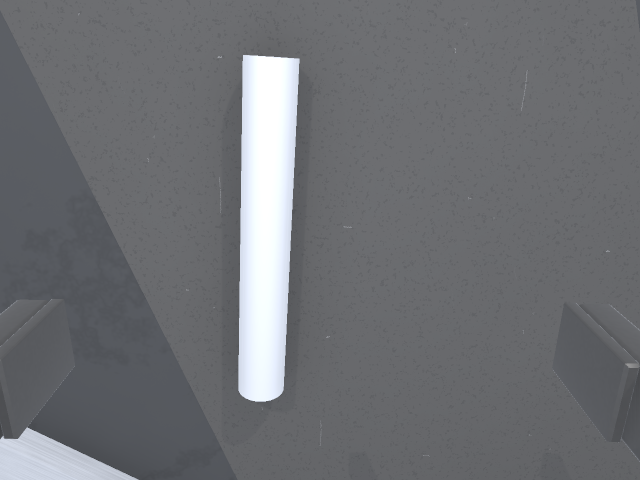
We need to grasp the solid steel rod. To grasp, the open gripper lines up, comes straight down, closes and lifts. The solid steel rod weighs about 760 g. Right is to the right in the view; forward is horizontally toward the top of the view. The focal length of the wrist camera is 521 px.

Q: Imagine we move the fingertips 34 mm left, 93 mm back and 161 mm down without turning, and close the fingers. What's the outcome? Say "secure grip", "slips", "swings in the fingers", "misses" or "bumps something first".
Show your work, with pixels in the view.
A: Open fingertips: (167, 336) and (339, 337)
Their height above the table: 21 mm
Way in: clear.
The fingers overlap it by 5 mm from their tips.
They meet a corner or a slope.
That's too steep for friction to hold.
Answer: slips

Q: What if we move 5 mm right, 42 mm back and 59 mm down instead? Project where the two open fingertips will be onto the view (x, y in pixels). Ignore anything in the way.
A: (186, 353) and (472, 355)

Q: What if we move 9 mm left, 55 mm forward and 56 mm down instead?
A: (99, 32) and (460, 36)

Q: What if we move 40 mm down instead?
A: (139, 255) and (490, 258)

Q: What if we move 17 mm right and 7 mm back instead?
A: (164, 364) and (637, 367)

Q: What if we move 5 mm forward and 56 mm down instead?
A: (154, 218) and (476, 221)

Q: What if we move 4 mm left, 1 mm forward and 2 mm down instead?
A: (52, 324) and (532, 328)
